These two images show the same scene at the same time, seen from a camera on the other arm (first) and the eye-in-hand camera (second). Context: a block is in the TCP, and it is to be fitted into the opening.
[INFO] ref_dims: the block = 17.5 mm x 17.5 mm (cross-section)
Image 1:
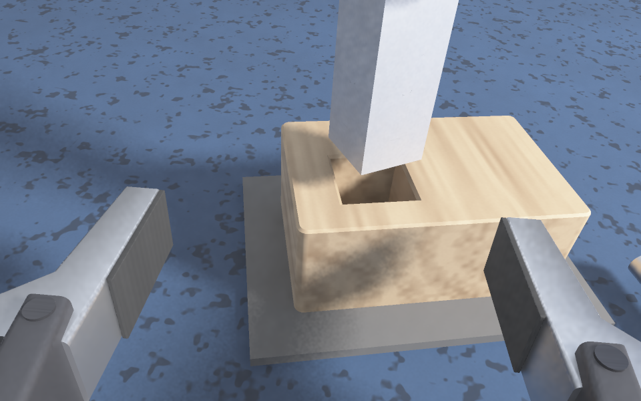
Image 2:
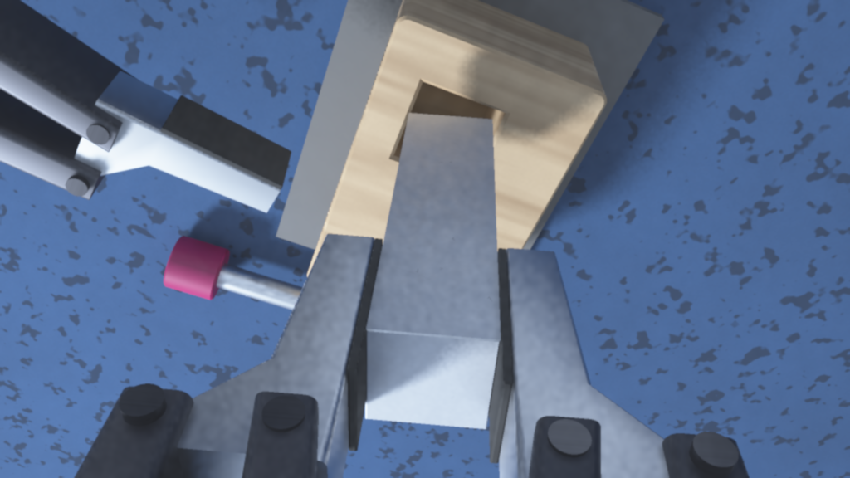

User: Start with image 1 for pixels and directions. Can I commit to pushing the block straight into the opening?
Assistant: Not yet. Roll the block 17.6° clockwise, as seen from its tail end. Then guide it straight in.
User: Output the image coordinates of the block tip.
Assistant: [373, 148]
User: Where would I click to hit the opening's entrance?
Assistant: [372, 176]
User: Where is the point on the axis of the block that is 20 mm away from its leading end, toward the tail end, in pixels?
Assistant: [384, 77]
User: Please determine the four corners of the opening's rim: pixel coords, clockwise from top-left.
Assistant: [330, 156], [397, 153], [417, 198], [342, 202]
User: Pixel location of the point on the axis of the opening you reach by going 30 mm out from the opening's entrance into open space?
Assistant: [388, 73]
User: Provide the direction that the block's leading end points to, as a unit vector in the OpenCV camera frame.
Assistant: [-0.06, 0.76, 0.65]
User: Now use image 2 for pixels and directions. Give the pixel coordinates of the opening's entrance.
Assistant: [448, 136]
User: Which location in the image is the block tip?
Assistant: [447, 152]
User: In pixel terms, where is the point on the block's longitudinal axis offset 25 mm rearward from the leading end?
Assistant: [442, 216]
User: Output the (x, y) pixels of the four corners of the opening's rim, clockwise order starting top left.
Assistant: [422, 82], [505, 114], [471, 185], [393, 157]
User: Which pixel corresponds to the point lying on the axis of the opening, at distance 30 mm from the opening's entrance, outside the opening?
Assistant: [441, 206]
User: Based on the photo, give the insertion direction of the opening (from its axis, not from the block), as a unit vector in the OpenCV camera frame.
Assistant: [0.07, -0.57, 0.82]
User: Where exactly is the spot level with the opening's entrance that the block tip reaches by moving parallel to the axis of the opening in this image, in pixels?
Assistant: [449, 134]
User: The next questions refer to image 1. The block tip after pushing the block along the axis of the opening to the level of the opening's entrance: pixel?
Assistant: [369, 176]
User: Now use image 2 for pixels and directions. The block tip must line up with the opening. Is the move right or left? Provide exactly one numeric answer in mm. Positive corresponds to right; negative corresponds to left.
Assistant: -0.3
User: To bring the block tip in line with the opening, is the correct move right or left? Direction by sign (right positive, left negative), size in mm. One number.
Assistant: -0.3
